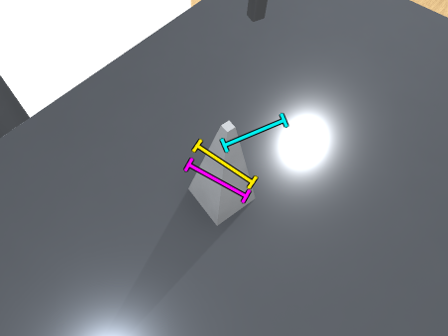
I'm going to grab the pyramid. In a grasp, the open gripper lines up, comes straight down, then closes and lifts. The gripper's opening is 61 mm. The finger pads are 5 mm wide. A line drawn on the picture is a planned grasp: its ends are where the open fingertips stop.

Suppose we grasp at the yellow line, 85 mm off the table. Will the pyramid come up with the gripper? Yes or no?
Yes
